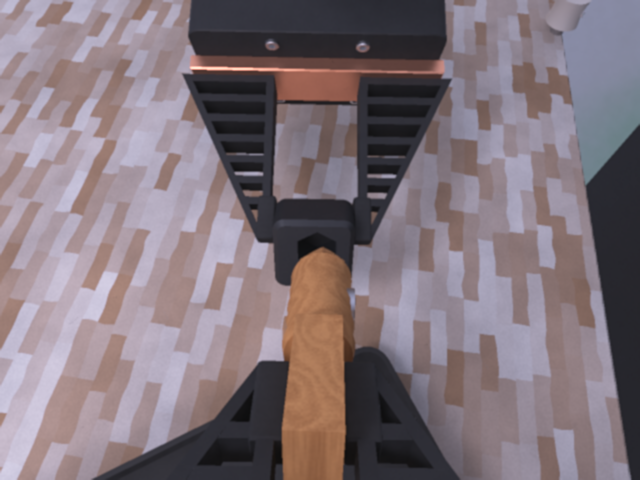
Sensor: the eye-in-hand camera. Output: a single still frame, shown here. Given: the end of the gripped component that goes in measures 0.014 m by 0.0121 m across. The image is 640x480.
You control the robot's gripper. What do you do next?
Tilt the gripped component's tail end 6° away from the viewer, pivoting on its tip. Move the gripped component 1.9 mm to the left and 18.2 mm away from the viewer. Then guide it straight in.
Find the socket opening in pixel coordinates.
x=317, y=250
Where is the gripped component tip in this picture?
x=322, y=255
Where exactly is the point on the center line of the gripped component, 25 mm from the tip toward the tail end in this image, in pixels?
x=320, y=308
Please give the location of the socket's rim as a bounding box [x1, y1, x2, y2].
[297, 233, 336, 266]
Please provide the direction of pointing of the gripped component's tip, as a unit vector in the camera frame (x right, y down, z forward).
[0.03, -0.49, 0.87]
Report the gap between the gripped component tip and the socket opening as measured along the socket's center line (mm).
26.9
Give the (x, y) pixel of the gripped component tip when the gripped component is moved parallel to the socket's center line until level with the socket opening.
x=323, y=207
